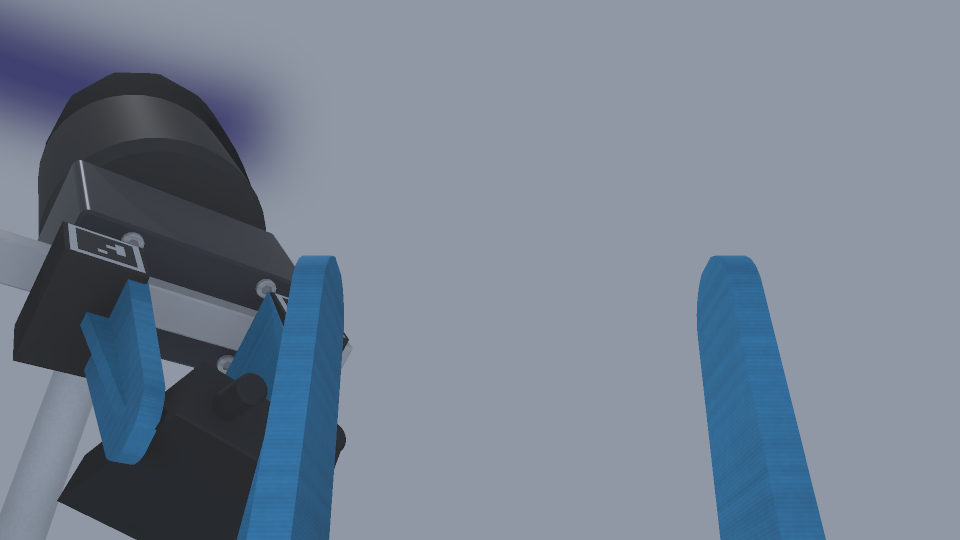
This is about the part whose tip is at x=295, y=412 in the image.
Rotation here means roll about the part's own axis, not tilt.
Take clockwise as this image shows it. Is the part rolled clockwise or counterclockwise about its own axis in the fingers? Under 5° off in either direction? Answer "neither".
Clockwise

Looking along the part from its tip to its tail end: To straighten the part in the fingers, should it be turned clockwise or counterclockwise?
Counterclockwise

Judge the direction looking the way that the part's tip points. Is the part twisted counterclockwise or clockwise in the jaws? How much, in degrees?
Counterclockwise, 17.9°

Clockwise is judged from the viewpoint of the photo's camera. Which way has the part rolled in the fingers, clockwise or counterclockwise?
Clockwise
